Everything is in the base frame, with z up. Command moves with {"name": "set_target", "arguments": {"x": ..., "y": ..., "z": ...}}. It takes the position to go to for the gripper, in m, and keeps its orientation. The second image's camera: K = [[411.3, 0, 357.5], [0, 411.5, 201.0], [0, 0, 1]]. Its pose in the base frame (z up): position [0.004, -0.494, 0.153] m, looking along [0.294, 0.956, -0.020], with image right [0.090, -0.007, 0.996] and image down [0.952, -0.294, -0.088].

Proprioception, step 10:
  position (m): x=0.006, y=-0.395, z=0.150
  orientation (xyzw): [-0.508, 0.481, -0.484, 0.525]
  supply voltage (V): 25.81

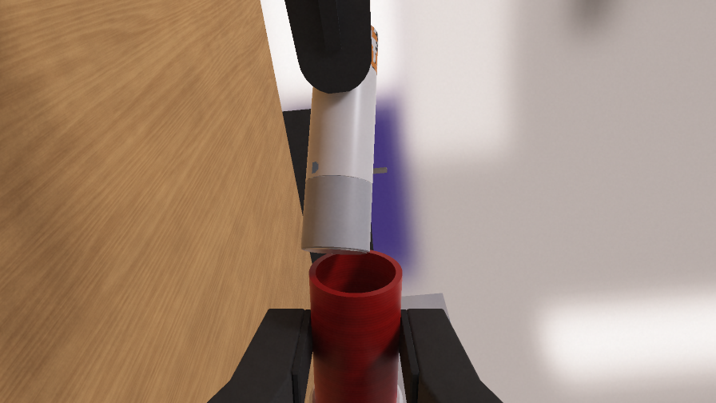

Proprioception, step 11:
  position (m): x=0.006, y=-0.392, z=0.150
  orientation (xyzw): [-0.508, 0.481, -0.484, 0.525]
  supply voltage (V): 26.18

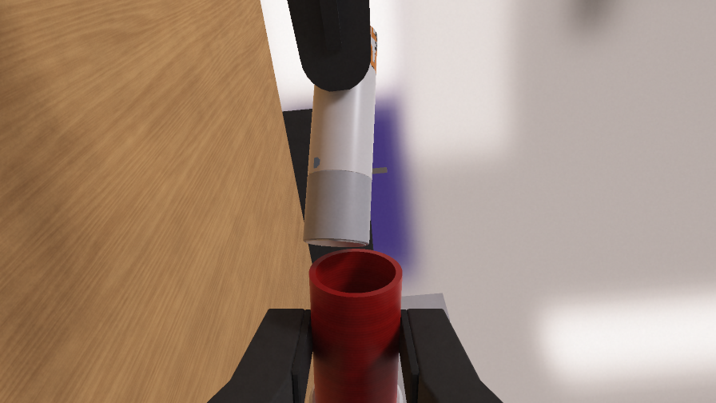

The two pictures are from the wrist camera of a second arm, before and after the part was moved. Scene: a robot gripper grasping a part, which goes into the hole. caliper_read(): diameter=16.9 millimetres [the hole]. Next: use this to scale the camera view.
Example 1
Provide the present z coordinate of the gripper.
0.150
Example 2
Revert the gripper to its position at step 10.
{"name": "set_target", "arguments": {"x": 0.006, "y": -0.395, "z": 0.150}}
